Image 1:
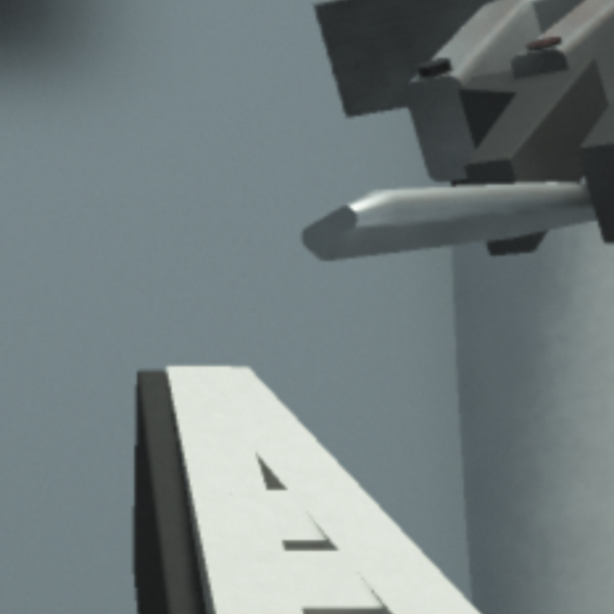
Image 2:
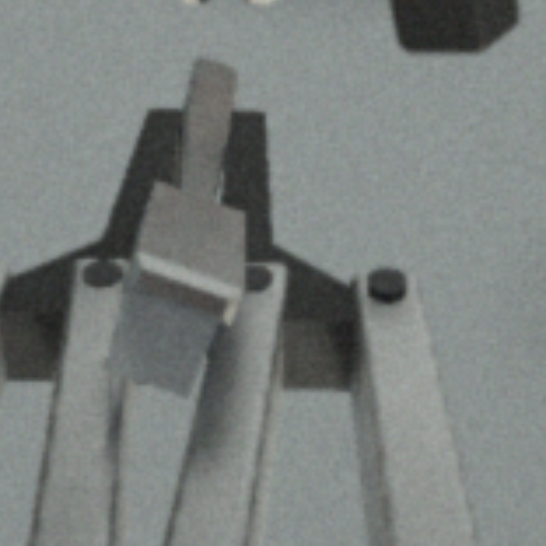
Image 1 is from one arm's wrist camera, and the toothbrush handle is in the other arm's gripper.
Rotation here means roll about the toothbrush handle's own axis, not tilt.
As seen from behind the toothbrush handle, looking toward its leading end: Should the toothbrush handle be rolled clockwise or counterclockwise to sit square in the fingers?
Counterclockwise
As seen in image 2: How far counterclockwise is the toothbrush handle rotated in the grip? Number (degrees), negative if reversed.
-20
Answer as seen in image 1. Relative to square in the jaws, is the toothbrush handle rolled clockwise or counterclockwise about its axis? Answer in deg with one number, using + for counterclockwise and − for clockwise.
+20
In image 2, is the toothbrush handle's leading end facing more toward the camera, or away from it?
Away
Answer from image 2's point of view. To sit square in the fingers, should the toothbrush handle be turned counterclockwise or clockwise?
Counterclockwise
